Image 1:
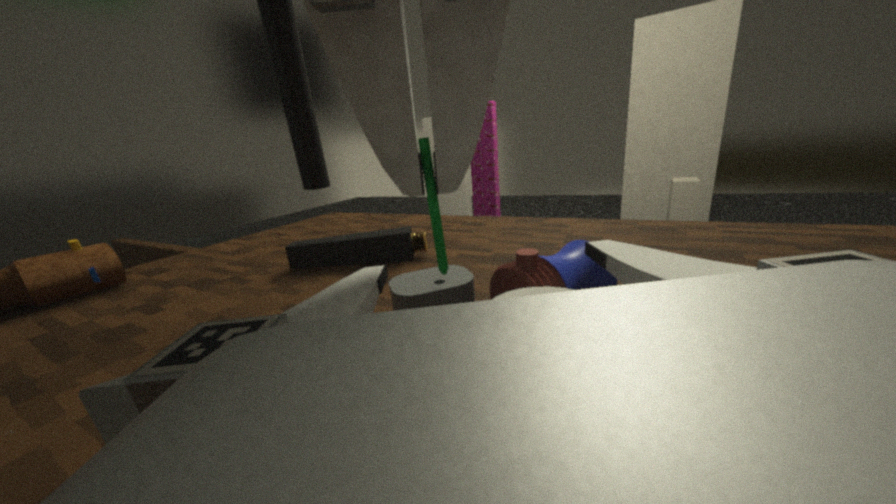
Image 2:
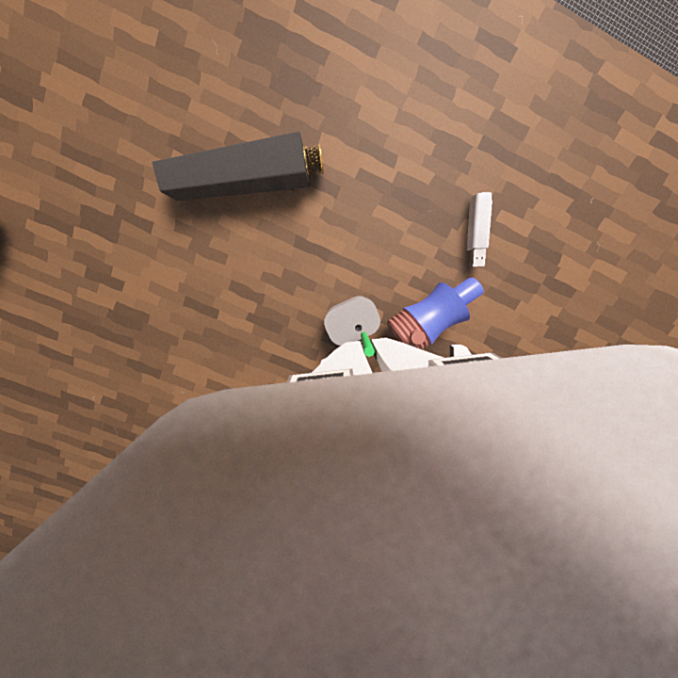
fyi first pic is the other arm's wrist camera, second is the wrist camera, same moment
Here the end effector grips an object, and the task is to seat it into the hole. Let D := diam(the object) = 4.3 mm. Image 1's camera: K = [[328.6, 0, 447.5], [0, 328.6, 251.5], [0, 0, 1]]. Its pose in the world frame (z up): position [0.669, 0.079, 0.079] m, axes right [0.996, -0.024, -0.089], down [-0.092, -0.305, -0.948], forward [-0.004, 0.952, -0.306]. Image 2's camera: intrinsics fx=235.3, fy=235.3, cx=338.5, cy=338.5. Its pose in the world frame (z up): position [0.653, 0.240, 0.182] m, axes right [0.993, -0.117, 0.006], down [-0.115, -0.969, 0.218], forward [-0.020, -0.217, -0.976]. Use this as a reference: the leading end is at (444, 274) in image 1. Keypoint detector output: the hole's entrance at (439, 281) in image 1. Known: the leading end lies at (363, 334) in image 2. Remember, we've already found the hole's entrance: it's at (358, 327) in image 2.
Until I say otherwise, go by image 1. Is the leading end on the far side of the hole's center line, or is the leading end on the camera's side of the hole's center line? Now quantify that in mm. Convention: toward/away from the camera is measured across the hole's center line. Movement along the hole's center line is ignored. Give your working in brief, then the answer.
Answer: Leading end at (444, 274), hole at (439, 281)
Gap along the axis ≈ 4.9 mm
Pushed straight in, it lands at (445, 284)
Its miss has a component of 3.5 px towards the camera
Scale that way ≈ 0.92 px/mm
Offset = 3.5 / 0.92 = 3.8 mm
So: 3.8 mm to the camera's side
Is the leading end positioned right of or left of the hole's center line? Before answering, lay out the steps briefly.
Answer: Leading end at (444, 274), hole at (439, 281)
Gap along the axis ≈ 4.9 mm
Pushed straight in, it lands at (445, 284)
Its miss has a component of 5.5 px right
Scale that way ≈ 2.33 px/mm
Offset = 5.5 / 2.33 = 2.4 mm
So: Right
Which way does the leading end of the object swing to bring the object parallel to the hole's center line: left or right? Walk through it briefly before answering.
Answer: Leading end at (444, 274)
50 mm back along its center line: (425, 150)
If it were straight, that would be at (432, 149)
The difference has a component of 6.9 px left
At about 2.65 px/mm, that's 6.9 / 2.65 = 2.6 mm
Its tail end leans asin(2.6 / 50) = 3° that way, so its leading end points right
So: Left
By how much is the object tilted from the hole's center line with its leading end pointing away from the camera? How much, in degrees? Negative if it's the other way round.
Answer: -4
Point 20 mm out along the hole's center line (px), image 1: (435, 237)
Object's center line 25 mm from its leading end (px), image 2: (365, 340)
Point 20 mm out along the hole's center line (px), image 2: (361, 333)
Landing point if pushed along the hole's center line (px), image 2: (362, 332)
